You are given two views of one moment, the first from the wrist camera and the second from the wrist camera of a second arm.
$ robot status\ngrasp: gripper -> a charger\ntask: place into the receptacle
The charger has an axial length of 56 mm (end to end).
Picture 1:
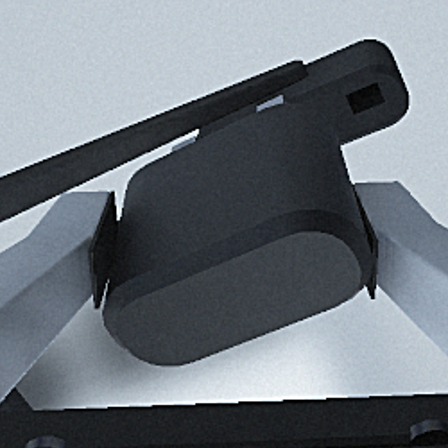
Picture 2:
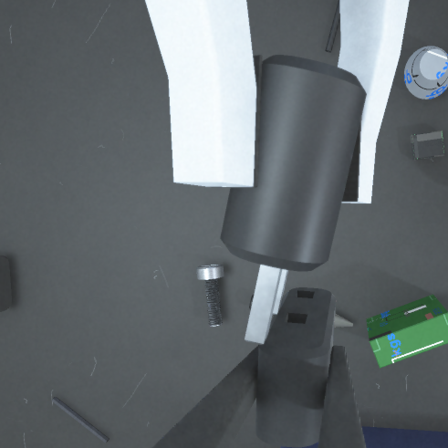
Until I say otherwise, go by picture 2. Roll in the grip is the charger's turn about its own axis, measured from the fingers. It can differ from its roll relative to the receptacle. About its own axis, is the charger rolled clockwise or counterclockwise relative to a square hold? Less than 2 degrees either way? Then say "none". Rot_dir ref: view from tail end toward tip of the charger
counterclockwise

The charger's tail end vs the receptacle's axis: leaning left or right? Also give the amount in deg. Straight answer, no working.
9.3 degrees right

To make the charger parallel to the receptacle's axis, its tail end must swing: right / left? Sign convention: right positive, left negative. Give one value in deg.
-9.3

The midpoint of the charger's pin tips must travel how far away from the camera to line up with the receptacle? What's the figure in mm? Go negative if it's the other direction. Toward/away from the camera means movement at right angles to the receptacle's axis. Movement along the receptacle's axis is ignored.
18.4

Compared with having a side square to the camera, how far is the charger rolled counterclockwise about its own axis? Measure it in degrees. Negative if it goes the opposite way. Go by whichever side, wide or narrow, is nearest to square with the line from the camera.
-4.9

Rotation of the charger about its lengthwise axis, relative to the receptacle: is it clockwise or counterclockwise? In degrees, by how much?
1.4 degrees counterclockwise

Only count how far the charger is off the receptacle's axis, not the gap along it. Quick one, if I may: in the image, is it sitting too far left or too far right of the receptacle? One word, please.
left

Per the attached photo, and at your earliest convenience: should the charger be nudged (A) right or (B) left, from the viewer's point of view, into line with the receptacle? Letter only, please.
A

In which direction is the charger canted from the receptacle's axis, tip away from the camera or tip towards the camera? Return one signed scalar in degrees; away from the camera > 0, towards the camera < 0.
-1.1

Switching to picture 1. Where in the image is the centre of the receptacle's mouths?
(319, 117)

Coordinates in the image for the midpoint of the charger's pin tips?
(229, 126)

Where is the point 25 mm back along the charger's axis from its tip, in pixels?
(231, 191)

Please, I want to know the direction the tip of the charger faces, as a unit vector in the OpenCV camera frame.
[-0.04, -0.55, 0.83]

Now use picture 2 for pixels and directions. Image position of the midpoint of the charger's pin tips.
(264, 323)

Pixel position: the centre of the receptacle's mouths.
(301, 305)

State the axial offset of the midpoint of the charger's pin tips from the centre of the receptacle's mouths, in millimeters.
0.9

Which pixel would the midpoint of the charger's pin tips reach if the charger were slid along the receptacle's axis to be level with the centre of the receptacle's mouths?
(263, 327)

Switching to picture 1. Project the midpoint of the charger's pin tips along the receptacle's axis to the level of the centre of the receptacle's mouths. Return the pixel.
(230, 125)

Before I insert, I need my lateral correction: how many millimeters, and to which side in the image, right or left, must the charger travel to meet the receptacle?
20.1 mm, right
